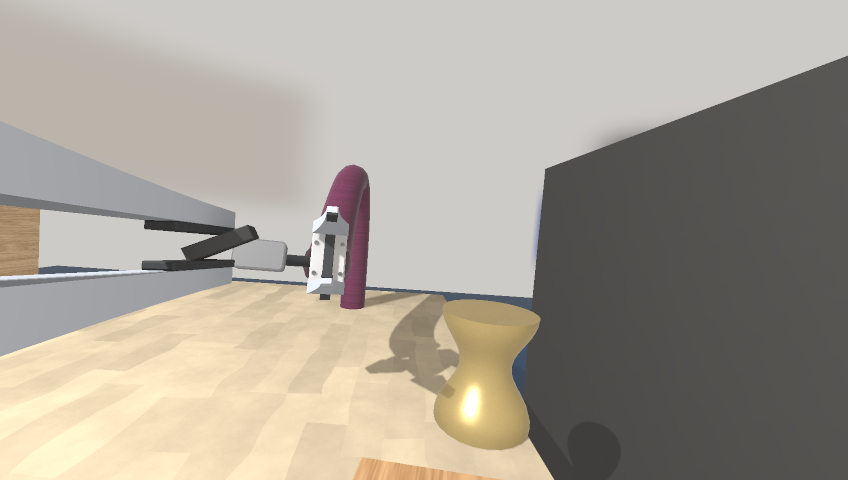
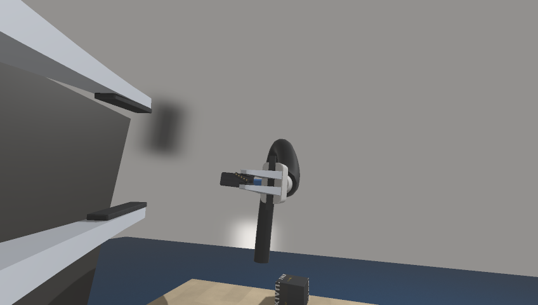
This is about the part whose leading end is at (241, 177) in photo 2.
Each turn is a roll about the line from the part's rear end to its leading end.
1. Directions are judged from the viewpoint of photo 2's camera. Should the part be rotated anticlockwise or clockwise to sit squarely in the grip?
anticlockwise
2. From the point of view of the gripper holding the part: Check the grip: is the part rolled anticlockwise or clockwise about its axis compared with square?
anticlockwise
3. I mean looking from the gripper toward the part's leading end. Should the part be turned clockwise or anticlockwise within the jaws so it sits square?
clockwise
